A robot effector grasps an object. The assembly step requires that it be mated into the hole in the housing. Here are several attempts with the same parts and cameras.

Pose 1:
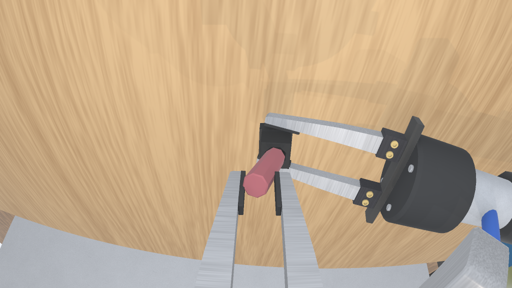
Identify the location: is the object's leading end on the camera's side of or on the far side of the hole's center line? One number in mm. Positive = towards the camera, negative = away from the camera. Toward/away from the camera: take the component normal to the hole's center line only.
5.6

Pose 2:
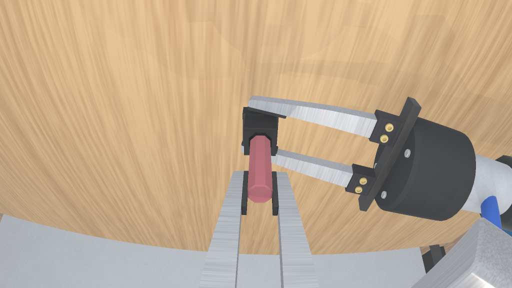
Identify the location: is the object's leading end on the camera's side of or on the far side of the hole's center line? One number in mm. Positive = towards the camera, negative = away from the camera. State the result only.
0.0
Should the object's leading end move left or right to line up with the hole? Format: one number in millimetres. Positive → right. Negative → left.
0.0

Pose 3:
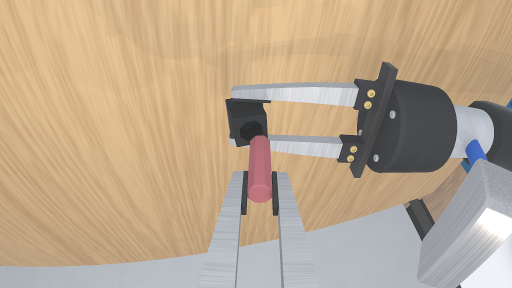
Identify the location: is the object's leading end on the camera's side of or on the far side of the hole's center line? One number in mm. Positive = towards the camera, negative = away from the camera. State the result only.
-7.3
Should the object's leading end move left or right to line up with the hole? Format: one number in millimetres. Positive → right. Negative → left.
-2.1

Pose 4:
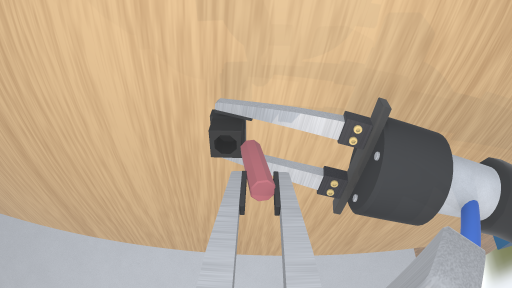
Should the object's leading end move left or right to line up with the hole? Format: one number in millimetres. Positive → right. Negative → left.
-14.5

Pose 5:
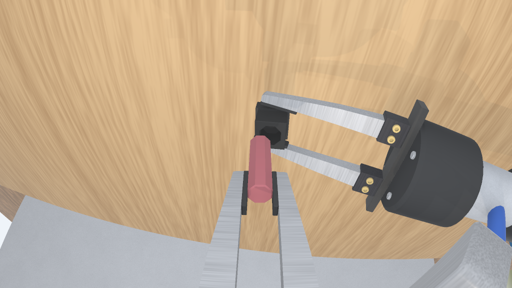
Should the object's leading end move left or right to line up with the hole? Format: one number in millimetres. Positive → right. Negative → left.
4.8

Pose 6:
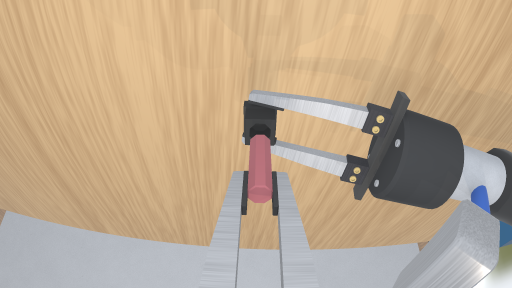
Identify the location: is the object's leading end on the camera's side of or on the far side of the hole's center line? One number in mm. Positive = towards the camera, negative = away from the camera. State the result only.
2.4
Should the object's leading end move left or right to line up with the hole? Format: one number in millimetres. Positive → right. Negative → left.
-0.1

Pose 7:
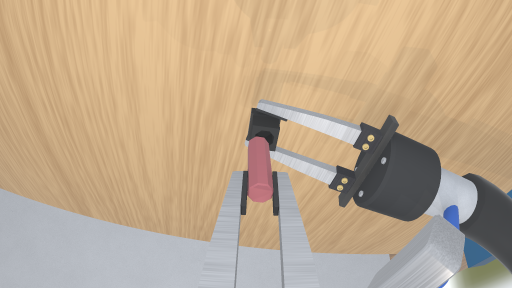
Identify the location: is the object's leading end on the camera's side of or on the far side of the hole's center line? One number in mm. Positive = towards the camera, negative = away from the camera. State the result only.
14.4
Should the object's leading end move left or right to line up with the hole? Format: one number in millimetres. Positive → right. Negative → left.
3.7

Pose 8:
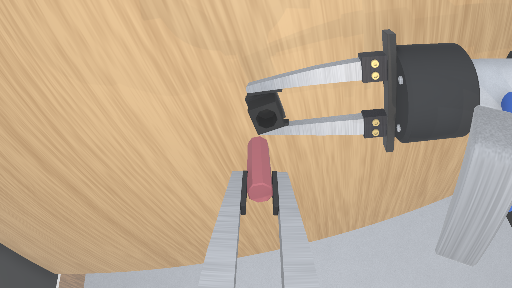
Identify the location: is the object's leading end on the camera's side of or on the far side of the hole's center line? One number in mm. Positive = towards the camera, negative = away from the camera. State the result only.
-4.3
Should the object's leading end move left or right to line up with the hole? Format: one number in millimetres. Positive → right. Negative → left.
5.8
